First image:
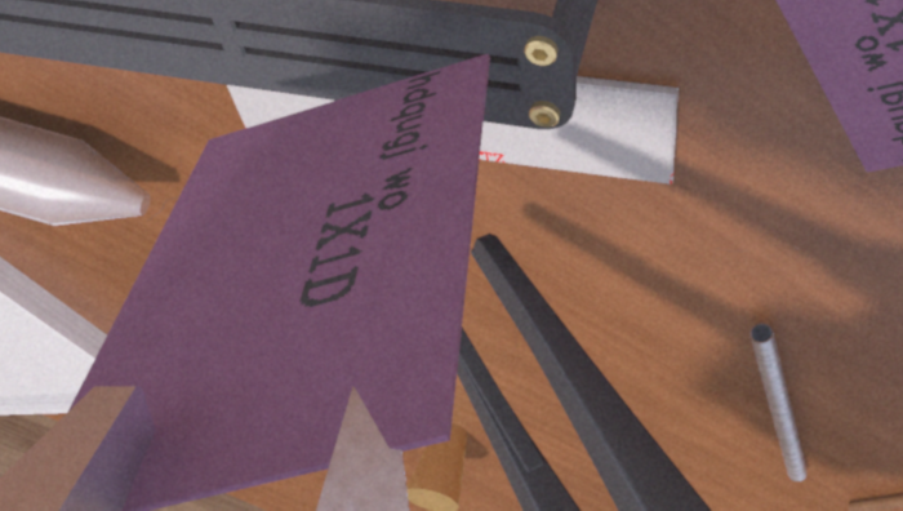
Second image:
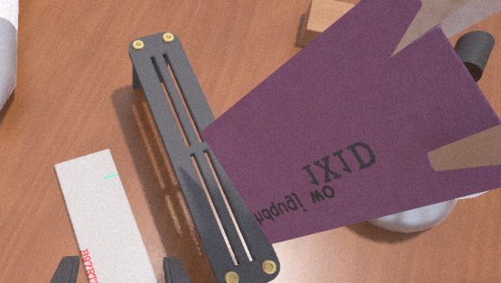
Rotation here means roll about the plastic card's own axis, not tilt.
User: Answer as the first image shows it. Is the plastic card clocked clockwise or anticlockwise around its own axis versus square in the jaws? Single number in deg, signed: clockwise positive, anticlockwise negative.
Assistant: -19
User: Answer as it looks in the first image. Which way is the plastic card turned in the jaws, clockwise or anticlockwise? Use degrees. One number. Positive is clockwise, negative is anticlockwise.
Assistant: -19
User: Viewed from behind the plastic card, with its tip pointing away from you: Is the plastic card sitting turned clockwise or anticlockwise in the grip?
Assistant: Anticlockwise
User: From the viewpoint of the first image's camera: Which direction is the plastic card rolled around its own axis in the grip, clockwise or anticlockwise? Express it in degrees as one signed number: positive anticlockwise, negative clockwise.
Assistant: 19
